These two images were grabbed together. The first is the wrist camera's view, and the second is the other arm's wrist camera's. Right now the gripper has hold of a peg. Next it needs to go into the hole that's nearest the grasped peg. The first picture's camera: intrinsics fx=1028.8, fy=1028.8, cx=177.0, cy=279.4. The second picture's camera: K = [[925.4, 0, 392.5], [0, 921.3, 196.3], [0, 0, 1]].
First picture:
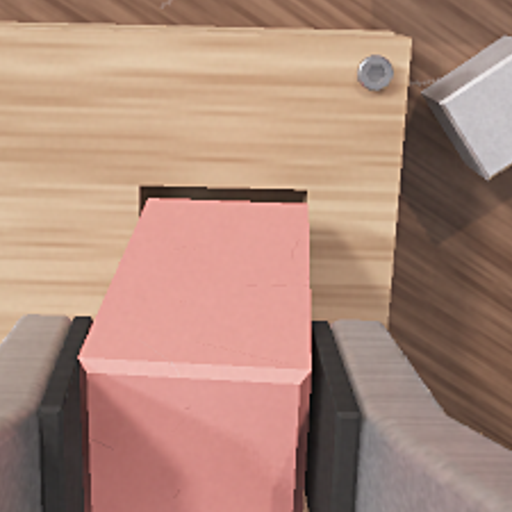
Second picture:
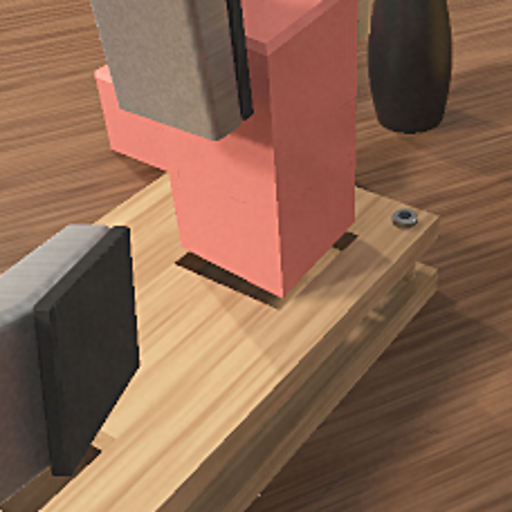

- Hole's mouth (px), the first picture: (220, 268)
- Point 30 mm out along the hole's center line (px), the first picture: (223, 326)
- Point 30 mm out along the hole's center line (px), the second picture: (254, 128)
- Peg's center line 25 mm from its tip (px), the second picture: (263, 147)
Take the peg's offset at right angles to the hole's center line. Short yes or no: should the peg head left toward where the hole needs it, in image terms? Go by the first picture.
Yes
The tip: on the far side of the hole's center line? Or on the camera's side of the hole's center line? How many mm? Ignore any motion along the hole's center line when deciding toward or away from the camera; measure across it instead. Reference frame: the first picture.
0.1 mm to the far side
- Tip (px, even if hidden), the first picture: (226, 272)
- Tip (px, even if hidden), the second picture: (269, 238)
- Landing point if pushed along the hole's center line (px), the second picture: (270, 246)
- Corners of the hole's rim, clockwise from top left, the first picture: (139, 185), (307, 189), (298, 348), (137, 343)
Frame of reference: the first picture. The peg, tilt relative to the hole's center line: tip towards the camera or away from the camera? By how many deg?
6° towards
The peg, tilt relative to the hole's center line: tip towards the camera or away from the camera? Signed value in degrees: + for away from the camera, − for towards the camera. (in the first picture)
-6
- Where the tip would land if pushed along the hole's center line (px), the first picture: (226, 268)
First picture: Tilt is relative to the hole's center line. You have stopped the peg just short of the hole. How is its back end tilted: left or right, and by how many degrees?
Left, 5°
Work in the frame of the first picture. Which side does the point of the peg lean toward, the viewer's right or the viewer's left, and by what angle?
The viewer's right, 5°
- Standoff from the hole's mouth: 2.4 mm
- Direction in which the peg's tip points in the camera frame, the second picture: [-0.04, 0.73, 0.68]
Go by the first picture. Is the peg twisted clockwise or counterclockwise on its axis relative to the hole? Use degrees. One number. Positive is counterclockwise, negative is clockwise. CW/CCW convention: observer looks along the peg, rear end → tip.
1
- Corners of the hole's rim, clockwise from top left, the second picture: (173, 263), (257, 197), (359, 235), (280, 310)
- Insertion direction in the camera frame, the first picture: [0.03, -0.29, 0.96]
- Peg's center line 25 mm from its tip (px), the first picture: (215, 337)
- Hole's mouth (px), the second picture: (267, 249)
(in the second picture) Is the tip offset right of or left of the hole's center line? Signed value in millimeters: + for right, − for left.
0.6
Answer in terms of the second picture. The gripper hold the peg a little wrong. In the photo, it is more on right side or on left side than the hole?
Right side
